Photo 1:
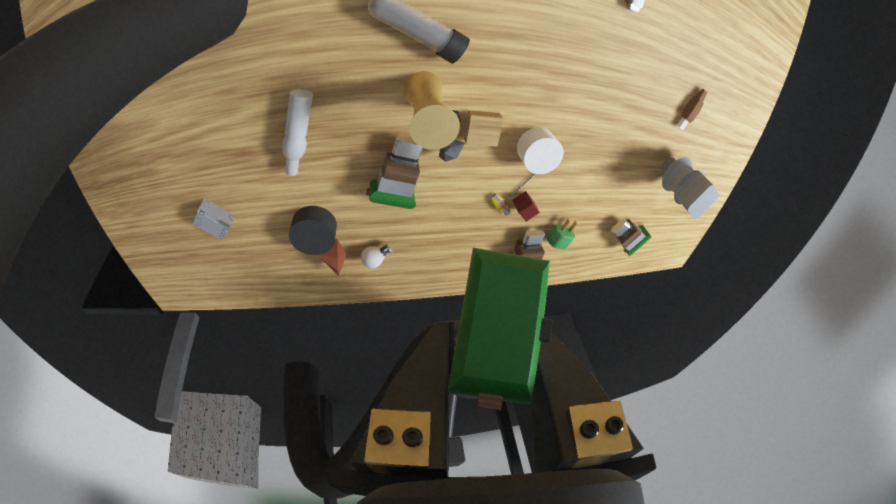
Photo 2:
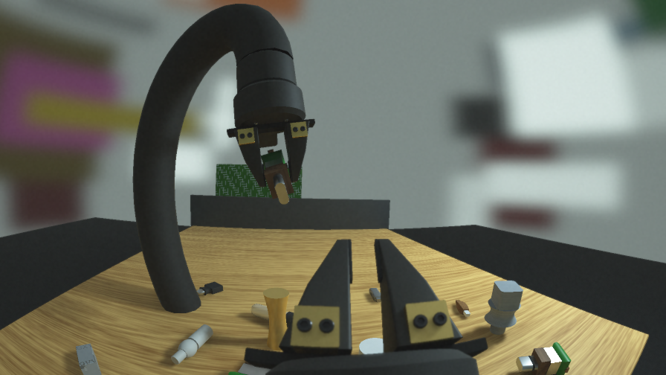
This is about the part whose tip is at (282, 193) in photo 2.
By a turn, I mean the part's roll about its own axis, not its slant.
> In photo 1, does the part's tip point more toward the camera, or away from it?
away
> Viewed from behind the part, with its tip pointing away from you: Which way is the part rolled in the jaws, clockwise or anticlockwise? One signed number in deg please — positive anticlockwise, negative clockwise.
-10
